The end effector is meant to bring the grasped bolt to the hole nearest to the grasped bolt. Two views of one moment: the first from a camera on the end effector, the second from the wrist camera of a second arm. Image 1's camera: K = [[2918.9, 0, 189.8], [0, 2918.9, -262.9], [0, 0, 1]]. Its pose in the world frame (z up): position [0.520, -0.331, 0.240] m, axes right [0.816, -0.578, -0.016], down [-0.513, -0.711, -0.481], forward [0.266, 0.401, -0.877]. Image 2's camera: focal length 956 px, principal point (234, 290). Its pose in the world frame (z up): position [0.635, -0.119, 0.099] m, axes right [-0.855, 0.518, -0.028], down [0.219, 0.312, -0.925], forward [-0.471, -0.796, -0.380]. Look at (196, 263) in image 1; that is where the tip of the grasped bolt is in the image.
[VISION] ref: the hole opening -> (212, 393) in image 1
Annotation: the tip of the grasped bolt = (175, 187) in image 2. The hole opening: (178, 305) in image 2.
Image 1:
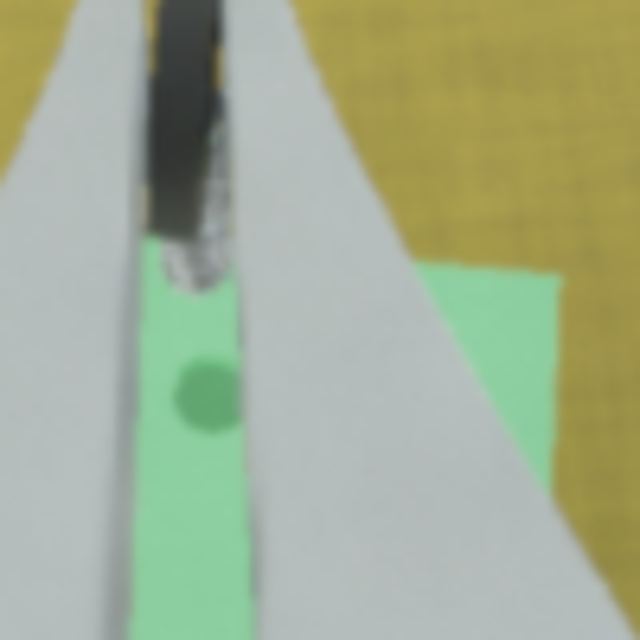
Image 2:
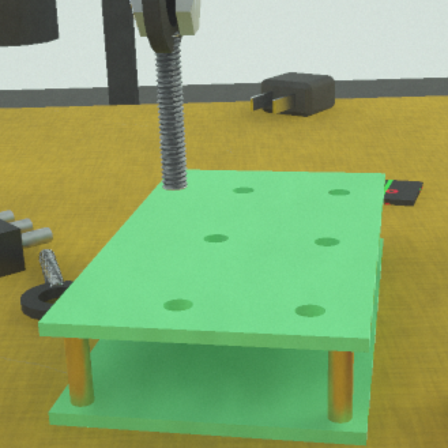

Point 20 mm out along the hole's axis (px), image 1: (210, 311)
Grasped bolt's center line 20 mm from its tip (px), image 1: (191, 158)
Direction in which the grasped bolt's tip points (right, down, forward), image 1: [0.02, 0.48, 0.87]
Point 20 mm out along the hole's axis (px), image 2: (173, 210)
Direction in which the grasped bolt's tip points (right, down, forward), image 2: [0.03, 0.92, 0.38]
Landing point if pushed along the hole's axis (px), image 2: (181, 308)
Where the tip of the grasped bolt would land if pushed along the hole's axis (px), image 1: (201, 371)
